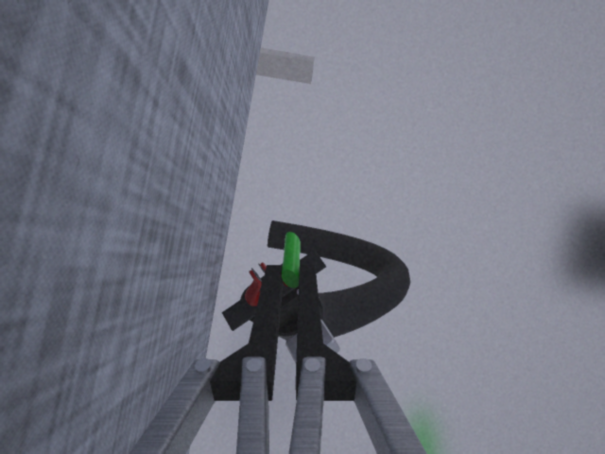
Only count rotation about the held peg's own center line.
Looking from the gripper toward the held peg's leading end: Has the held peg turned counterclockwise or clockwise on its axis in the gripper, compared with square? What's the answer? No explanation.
Counterclockwise
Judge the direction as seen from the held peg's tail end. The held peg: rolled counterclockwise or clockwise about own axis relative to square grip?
Counterclockwise
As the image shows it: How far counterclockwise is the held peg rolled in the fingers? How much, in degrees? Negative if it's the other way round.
30
